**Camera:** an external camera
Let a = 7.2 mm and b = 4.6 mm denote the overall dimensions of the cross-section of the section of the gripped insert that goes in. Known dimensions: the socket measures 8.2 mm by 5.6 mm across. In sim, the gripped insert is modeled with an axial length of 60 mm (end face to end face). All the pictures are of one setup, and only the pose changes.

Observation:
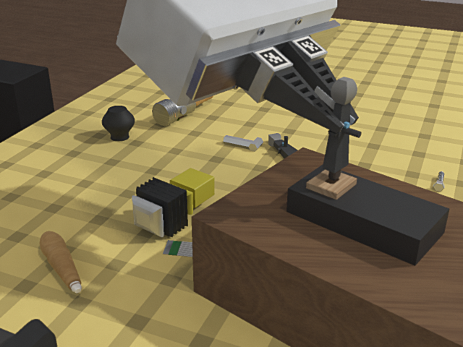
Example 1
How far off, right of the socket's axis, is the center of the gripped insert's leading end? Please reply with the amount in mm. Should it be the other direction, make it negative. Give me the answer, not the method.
+1

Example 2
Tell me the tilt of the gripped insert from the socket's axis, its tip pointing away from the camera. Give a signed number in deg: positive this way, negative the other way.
-2

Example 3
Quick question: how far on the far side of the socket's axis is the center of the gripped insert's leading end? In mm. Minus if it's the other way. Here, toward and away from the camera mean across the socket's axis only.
+2

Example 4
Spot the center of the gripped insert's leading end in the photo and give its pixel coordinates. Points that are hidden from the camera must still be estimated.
[334, 178]

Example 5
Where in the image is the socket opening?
[331, 179]

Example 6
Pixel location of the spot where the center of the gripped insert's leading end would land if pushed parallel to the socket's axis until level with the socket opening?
[334, 178]

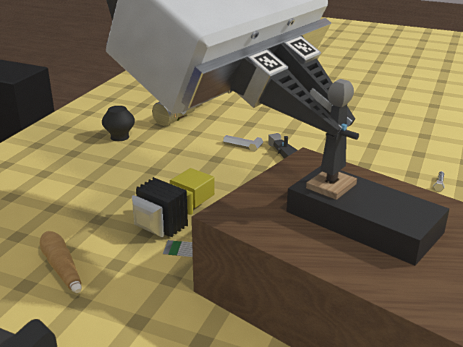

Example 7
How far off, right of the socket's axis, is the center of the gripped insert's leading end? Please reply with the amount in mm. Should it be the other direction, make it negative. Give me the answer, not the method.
0

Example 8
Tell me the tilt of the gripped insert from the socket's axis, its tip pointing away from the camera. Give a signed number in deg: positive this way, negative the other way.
0

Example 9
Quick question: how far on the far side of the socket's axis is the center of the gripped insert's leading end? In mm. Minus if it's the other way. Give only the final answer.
0

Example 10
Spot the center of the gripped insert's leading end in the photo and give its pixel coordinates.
[332, 179]

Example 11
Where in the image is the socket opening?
[331, 179]

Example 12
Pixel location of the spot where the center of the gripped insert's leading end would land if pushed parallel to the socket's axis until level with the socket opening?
[331, 179]
